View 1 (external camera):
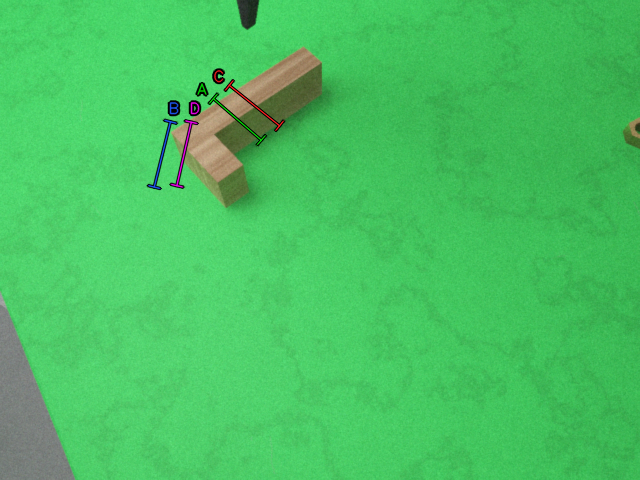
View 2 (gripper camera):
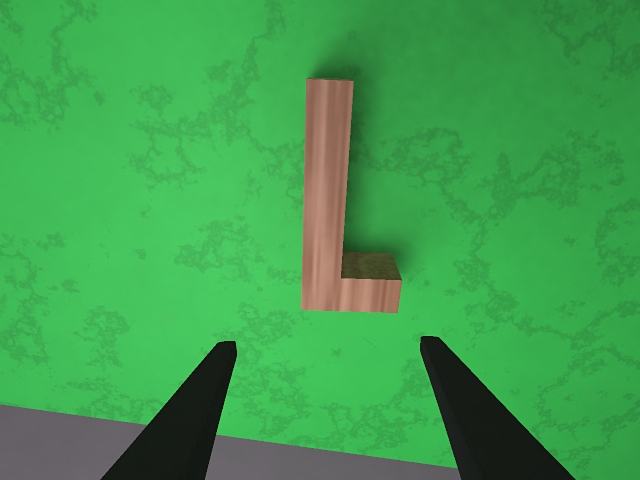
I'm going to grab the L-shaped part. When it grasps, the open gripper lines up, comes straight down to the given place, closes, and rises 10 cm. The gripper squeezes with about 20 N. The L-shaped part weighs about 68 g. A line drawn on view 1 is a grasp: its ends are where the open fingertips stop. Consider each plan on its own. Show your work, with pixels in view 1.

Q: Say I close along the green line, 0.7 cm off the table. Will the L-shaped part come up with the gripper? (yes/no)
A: Open fingertips: [213, 98] and [261, 140]
Way in: clear.
The fingers overlap it by 2.8 cm from their tips.
Width at the pads: 2.0 cm
Once gripped, the pads press on it head-on.
Weight: about 68 g
Center of mass: [245, 124], 0.6 cm horizontally from the middle of where it's gripped
The pads can hold that.
Answer: yes

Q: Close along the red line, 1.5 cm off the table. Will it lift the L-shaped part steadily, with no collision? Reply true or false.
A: Open fingertips: [229, 85] and [279, 125]
Way in: clear.
The fingers overlap it by 2.0 cm from their tips.
Width at the pads: 2.0 cm
Once gripped, the pads press on it head-on.
Weight: about 68 g
Center of mass: [245, 124], 1.8 cm horizontally from the middle of where it's gripped
The pads can hold that.
Answer: true
